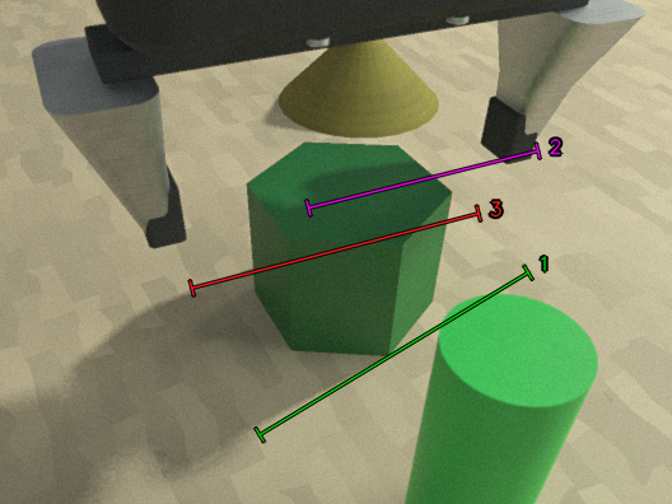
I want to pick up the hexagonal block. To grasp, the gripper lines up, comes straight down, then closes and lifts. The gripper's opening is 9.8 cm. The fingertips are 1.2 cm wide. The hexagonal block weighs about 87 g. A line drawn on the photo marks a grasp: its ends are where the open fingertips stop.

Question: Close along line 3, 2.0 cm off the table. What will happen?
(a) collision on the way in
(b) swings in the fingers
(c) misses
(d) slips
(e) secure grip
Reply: e
